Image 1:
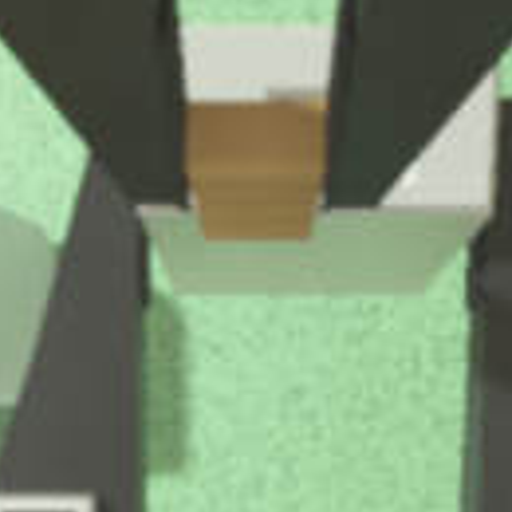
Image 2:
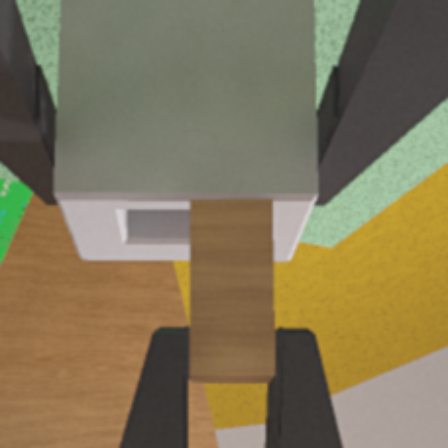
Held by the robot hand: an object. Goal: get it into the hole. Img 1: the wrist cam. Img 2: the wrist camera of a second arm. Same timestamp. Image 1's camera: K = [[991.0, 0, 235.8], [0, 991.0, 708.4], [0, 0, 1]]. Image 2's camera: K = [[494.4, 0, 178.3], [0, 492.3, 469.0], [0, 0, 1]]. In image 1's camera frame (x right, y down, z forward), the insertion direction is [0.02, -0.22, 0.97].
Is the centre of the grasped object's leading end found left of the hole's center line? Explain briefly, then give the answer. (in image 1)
Tip at (257, 215), hole at (340, 136)
Gap along the axis ≈ 3.0 mm
Pushed straight in, it lands at (257, 221)
Its miss has a component of 70.3 px left
Scale that way ≈ 7.08 px/mm
Offset = 70.3 / 7.08 = 9.9 mm
Answer: yes
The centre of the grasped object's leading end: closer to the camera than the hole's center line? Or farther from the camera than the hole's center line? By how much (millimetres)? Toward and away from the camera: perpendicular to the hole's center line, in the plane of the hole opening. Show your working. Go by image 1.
Image 1: tip at (257, 215), hole at (340, 136)
Image 2: tip at (229, 209), hole at (170, 227)
Let g be the gap along the axis, d the offset away from image 1's camera, and s the offset to the right in image 1
s ≈ -9.9 mm
In image 1 it looks -11.9 mm out along the axis: 0.3 g + 0.95 d + 0.1 s = -11.9
In image 2 it looks -3.4 mm out along the axis: 0.85 g + 0.52 d - 0.05 s = -3.4
Solving: g = 3.0 mm, d = -12.4 mm
Answer: 12.4 mm closer
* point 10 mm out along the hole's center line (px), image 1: (346, 109)
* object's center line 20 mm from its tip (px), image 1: (256, 169)
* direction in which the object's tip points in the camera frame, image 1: [0.02, -0.21, 0.98]
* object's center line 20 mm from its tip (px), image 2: (230, 312)
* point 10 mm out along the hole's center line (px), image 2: (169, 273)
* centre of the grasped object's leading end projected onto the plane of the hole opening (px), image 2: (229, 194)
